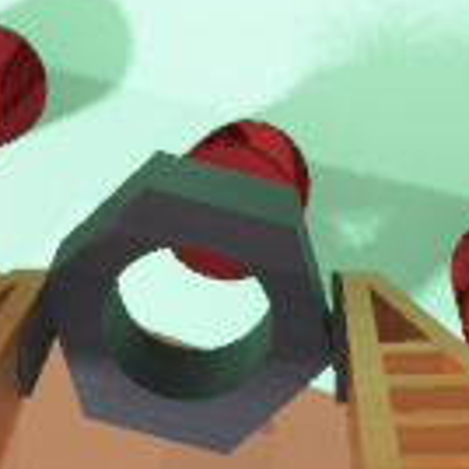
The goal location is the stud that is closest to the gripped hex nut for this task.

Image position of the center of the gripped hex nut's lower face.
(195, 277)
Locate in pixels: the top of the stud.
(227, 212)
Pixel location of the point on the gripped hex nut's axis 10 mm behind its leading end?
(189, 312)
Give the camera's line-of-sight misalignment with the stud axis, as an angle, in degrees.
10.1
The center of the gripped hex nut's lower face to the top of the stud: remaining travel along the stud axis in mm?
Can't tell exactly when looking along the axis: probably 0 to 7 mm. A look from the side would help.
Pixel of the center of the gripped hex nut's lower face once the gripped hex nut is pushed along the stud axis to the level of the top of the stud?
(199, 271)
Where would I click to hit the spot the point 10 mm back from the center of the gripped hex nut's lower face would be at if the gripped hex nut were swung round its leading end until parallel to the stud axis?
(184, 296)
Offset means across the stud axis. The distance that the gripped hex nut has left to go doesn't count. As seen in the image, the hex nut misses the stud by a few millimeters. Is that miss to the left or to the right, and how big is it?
To the left, 3.0 mm
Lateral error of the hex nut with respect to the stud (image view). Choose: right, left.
Left
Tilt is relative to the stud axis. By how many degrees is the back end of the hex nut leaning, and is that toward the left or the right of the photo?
3.0°, toward the right.
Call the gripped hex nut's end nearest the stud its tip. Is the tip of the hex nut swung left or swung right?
It's swung left.
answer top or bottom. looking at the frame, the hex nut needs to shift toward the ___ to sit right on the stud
top
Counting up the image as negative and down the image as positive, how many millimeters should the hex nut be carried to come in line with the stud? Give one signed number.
-6.6 mm
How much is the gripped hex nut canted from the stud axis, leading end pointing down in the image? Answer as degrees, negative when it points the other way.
-9.7
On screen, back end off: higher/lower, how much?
Lower, 9.7°
